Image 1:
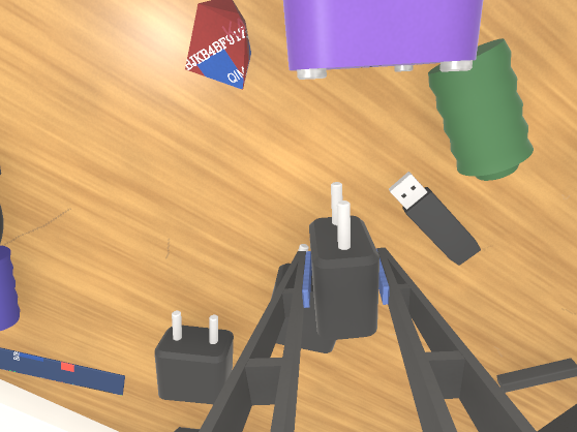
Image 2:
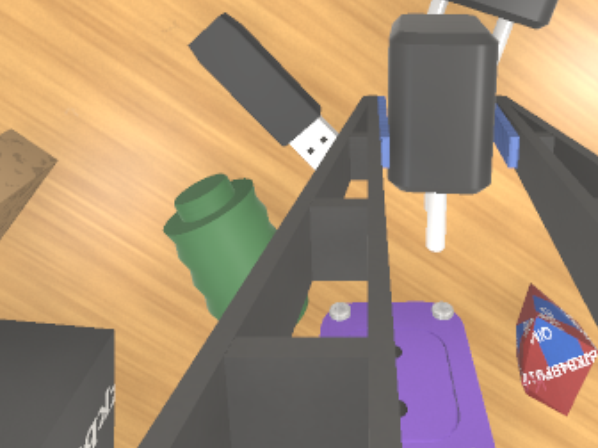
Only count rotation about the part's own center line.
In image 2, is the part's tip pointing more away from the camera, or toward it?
away
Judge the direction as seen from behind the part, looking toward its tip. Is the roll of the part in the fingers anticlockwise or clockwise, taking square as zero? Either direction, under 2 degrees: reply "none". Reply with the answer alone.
clockwise
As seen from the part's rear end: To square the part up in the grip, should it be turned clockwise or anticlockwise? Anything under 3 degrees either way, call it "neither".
anticlockwise
